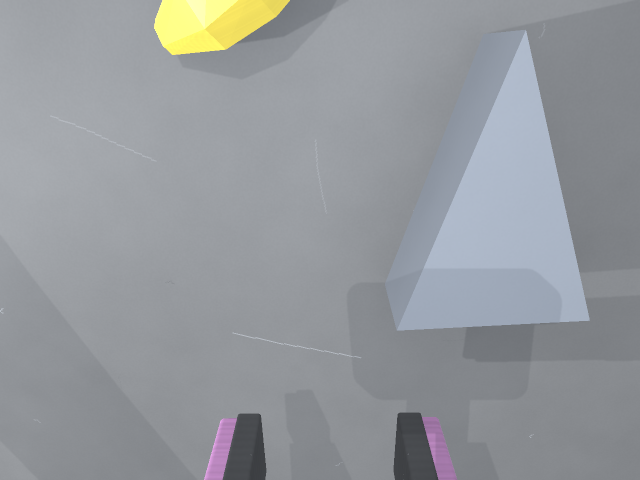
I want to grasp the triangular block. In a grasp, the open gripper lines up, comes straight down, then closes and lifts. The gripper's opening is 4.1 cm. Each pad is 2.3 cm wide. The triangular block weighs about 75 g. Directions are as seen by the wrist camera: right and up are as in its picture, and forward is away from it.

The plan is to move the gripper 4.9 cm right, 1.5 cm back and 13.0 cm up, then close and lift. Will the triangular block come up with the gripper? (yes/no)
yes
